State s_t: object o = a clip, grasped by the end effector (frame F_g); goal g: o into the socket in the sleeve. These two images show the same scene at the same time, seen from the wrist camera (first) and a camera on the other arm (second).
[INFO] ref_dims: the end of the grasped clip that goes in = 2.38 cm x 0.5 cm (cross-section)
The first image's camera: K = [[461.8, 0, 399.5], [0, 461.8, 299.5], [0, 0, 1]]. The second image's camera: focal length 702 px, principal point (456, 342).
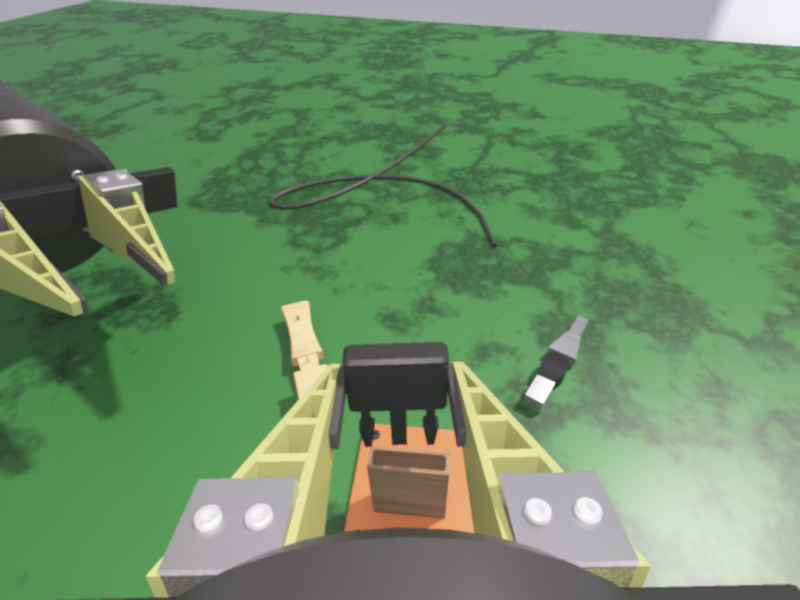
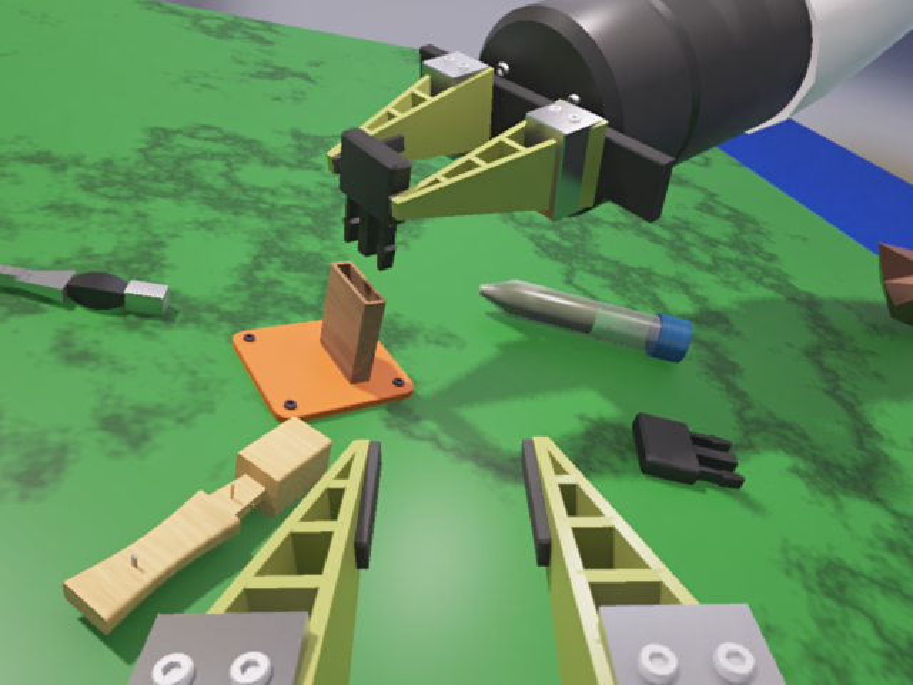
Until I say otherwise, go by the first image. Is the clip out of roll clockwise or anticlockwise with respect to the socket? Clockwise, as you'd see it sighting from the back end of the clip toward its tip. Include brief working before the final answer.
Across its tip, its midline runs from (364, 440) to (434, 438)
Matched to the socket, that would run from (365, 436) to (434, 442)
So it's rolled about 7° anticlockwise
Answer: Anticlockwise

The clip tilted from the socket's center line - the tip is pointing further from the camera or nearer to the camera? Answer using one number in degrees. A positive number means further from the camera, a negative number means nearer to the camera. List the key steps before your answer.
Tip at (399, 439)
30 mm back along its center line: (396, 369)
If it were straight, that would be at (396, 379)
The difference has a component of 9.8 px further from the camera
At about 2.97 px/mm, that's 9.8 / 2.97 = 3.3 mm
Its back end leans asin(3.3 / 30) = 6° that way, so its tip points nearer to the camera
Answer: -6
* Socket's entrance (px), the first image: (408, 459)
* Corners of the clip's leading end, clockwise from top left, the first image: (365, 433), (433, 431), (434, 445), (364, 447)
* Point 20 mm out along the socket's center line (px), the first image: (407, 426)
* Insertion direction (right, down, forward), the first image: [0.03, 0.74, 0.68]
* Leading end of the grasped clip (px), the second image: (367, 253)
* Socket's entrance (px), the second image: (358, 281)
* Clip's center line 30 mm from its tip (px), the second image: (374, 167)
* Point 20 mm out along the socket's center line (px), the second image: (367, 228)
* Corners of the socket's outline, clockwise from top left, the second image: (335, 264), (349, 263), (381, 300), (367, 301)
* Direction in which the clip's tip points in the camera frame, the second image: [-0.14, 0.78, 0.61]
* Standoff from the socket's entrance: 12.4 mm
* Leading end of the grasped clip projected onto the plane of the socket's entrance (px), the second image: (361, 285)
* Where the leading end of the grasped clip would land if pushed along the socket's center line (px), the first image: (400, 459)
